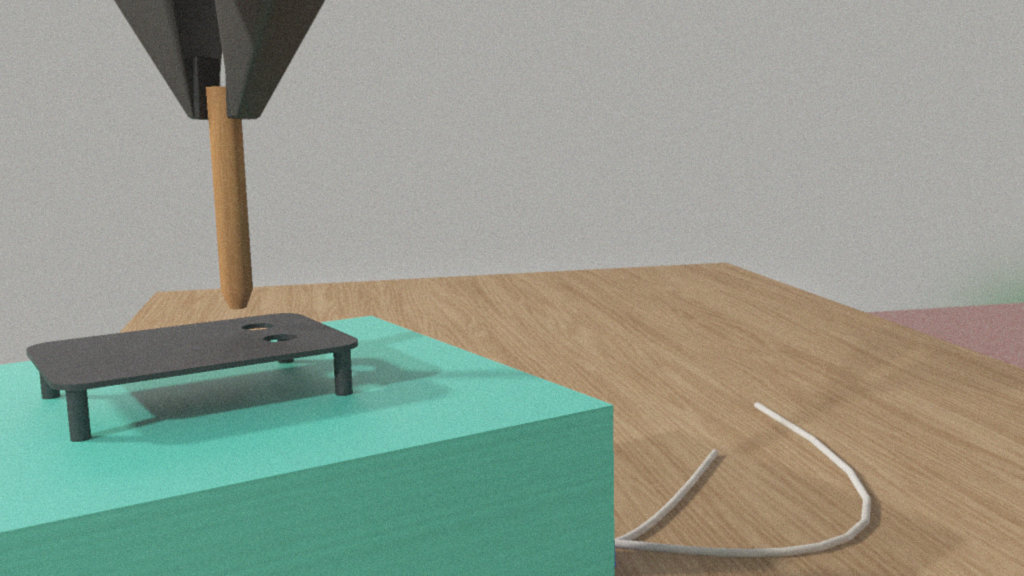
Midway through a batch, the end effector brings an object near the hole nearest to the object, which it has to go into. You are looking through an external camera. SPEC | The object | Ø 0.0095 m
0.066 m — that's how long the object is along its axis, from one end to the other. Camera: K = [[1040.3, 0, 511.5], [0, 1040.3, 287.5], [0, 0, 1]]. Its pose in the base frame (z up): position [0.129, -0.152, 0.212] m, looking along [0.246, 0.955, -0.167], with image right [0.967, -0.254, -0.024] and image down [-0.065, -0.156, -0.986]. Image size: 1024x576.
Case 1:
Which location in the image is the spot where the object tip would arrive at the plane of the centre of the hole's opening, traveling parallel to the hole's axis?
(239, 327)
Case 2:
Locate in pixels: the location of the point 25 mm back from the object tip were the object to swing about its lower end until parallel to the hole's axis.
(232, 226)
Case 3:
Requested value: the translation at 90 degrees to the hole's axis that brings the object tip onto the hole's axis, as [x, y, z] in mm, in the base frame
[5.4, 0.1, 0.0]
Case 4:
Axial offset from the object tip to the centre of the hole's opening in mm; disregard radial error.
6 mm
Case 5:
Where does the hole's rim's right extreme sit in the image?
(274, 325)
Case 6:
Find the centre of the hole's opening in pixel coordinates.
(257, 326)
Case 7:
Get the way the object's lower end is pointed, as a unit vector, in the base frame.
[0.00, 0.00, -1.00]
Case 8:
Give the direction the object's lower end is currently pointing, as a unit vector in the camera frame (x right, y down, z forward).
[0.02, 0.99, 0.17]
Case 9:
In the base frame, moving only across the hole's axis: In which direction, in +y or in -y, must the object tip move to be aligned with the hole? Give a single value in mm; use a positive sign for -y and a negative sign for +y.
0
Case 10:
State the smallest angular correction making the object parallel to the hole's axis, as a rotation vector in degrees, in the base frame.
[0, 0, 0]
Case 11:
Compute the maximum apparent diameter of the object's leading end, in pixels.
17
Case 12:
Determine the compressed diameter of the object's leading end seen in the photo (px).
3
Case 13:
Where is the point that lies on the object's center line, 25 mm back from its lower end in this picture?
(232, 226)
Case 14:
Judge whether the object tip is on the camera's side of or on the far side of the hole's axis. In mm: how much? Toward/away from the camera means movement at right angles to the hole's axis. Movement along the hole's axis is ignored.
0 mm
